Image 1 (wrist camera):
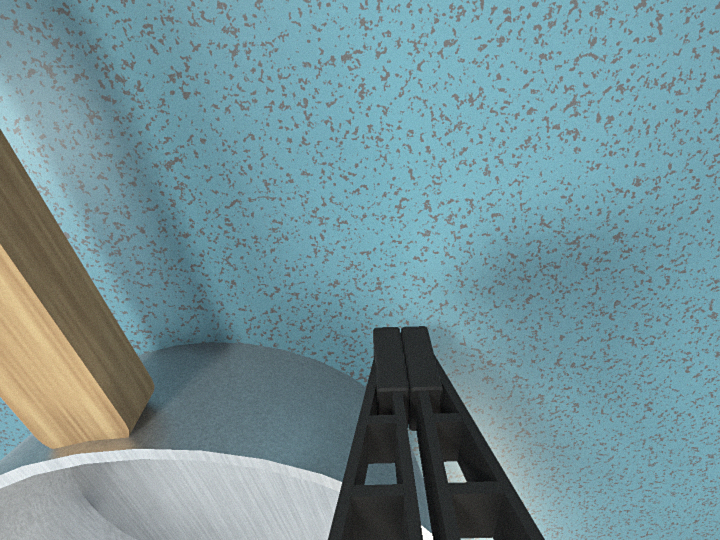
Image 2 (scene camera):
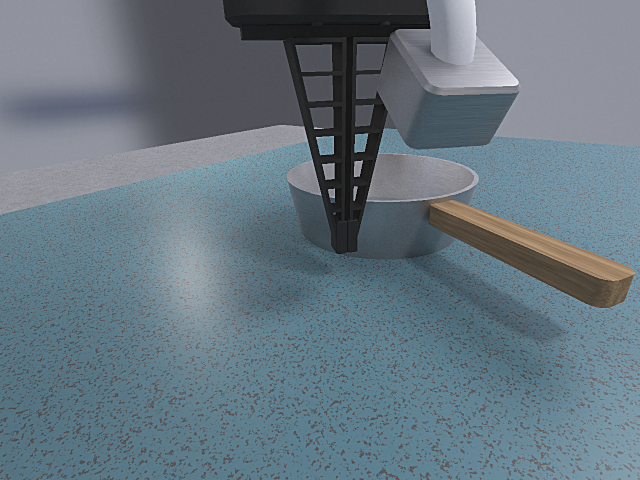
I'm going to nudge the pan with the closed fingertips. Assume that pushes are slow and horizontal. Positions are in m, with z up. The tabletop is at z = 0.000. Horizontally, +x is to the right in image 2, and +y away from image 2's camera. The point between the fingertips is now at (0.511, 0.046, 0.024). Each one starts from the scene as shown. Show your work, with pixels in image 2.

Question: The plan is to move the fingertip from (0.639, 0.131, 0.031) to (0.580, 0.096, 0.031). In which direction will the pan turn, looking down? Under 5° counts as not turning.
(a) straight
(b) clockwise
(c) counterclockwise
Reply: Center of mass: (382, 209)
Path: (490, 192) to (431, 208)
Looking along the push, its line passes 0.051 m left of the center of mass.
Pushing on the left turns it clockwise.
Answer: b

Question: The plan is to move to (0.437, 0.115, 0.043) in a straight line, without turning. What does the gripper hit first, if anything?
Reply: Path of the gripper's tip: (344, 248) to (247, 190)
Height above the table: 0.024 m to 0.043 m
Nothing is in the way.
Answer: Nothing
